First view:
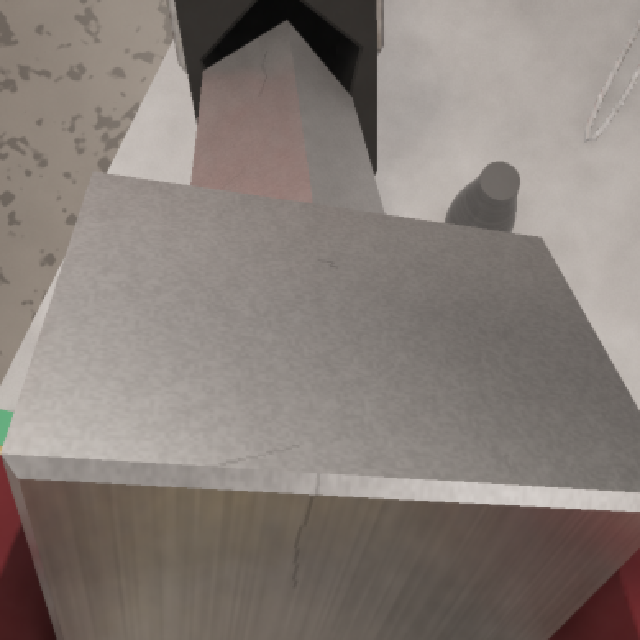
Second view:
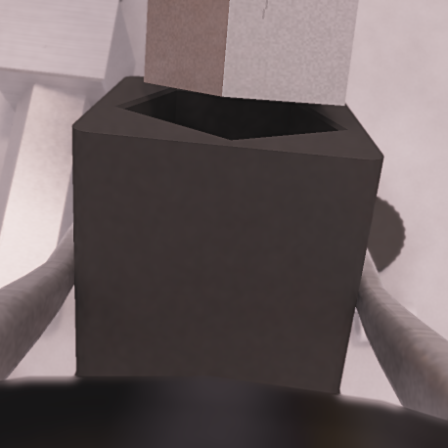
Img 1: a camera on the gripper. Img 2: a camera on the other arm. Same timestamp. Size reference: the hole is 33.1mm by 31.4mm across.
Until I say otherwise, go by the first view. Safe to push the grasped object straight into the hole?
Not yet. Tilt the grasped object's tail end 7 degrees up in the image, pivoting on its tip. Roll it 14 degrees counterclockwise, as seen from its tail end. Shift the grasped object 0.19 cm right and 0.45 cm up in the image. Then guide it straight in.
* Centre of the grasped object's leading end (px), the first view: [276, 111]
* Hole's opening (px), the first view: [284, 84]
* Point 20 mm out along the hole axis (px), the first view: [286, 108]
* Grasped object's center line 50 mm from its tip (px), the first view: [286, 230]
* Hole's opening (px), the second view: [233, 110]
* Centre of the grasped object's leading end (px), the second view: [249, 92]
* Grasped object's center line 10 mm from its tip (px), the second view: [255, 27]
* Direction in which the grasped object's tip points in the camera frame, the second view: [-0.10, 0.96, 0.27]
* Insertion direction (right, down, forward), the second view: [-0.11, 0.91, 0.39]
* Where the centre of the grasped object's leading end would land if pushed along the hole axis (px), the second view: [247, 105]
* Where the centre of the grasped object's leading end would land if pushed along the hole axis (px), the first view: [276, 108]
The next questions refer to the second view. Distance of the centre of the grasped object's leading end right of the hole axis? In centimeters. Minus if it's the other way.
0.21
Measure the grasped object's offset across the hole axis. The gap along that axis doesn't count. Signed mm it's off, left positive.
-2.1 mm
